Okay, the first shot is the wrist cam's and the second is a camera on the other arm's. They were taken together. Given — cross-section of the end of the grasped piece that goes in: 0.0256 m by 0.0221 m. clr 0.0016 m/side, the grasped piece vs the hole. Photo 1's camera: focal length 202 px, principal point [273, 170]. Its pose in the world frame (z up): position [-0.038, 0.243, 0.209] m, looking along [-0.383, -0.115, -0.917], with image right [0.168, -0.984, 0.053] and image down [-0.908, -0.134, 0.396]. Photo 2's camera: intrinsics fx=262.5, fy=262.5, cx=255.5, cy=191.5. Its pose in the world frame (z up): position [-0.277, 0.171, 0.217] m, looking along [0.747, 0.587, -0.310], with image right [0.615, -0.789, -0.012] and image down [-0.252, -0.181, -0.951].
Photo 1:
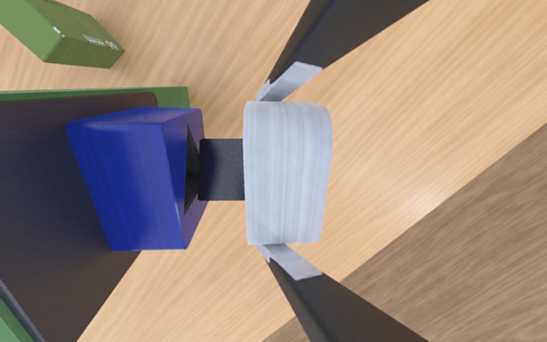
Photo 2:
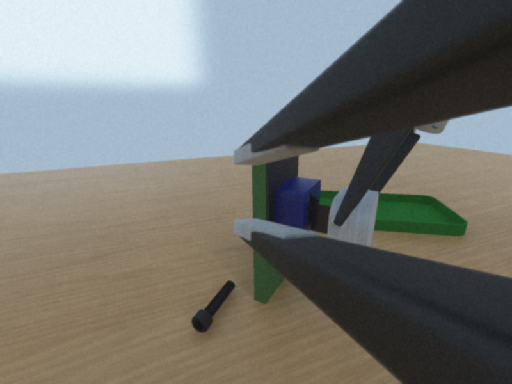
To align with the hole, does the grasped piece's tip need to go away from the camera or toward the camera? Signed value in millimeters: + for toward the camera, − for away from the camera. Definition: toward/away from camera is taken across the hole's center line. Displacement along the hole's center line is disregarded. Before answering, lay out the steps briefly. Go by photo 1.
Photo 1: tip at [203, 171], hole at [194, 171]
Photo 2: tip at [313, 214], hole at [312, 207]
Let g be the gap along the axis, d the offset away from photo 1's camera, and s the offset downward in photo 1
s ≈ -0.3 mm
In photo 1 it looks 3.6 mm out along the axis: 0.95 g + 0.31 d = 3.6
In photo 2 it looks 5.4 mm across the axis (down is positive): 1.0 d - 0.03 s = 5.4
Solving: g = 2.0 mm, d = 5.4 mm
So: 5.4
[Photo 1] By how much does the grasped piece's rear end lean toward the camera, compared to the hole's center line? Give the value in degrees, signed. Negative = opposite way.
0
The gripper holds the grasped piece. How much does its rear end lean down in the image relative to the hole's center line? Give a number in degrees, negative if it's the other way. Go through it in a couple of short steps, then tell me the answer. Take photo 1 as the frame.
Tip at [203, 171]
30 mm back along its center line: [271, 171]
If it were straight, that would be at [271, 171]
The difference has a component of 0.1 px up in the image
At about 2.23 px/mm, that's 0.1 / 2.23 = 0.0 mm
Its rear end leans asin(0.0 / 30) = 0° that way
So: 0
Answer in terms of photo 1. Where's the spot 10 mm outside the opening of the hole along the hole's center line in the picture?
[219, 171]
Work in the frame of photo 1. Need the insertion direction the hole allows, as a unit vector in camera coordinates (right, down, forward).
[-1.00, 0.00, -0.06]
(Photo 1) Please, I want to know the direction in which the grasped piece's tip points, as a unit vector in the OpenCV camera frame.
[-1.00, 0.00, -0.06]
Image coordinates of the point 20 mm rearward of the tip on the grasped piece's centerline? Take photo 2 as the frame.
[336, 218]
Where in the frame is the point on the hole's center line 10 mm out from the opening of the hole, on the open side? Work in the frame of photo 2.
[323, 209]
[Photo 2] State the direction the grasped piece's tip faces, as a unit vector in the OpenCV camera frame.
[-0.87, -0.14, 0.47]
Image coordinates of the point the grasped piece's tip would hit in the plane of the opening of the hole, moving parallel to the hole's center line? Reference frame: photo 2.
[311, 213]
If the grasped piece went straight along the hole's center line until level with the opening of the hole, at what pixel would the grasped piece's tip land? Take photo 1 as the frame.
[198, 171]
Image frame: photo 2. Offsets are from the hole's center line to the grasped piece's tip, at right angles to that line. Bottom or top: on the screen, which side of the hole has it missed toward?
bottom
